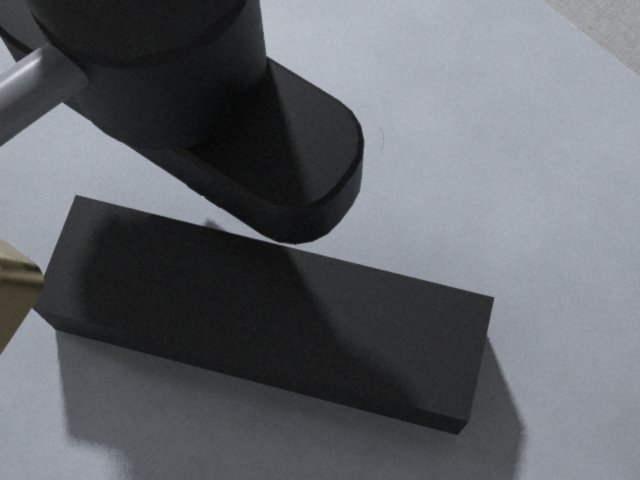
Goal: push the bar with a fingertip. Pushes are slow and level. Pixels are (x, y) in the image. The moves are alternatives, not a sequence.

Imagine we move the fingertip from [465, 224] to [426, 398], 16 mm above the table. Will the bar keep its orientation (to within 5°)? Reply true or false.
false

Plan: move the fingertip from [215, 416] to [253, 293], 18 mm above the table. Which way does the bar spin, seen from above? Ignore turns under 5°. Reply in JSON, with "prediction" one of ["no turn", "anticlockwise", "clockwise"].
{"prediction": "clockwise"}

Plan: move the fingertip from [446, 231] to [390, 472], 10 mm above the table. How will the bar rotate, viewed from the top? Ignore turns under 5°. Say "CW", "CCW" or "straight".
CW

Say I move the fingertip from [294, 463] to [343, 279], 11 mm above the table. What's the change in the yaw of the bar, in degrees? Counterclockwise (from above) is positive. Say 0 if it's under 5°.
37

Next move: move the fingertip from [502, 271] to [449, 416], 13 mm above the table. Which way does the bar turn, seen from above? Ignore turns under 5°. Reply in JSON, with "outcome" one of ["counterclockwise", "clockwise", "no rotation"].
{"outcome": "clockwise"}

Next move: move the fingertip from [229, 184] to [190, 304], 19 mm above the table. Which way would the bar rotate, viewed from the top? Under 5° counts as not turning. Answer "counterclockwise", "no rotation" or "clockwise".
counterclockwise

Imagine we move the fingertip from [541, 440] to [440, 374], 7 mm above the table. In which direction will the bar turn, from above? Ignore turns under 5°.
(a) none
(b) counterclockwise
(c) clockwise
a

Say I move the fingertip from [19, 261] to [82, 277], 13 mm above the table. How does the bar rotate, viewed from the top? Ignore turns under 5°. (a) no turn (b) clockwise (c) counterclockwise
a
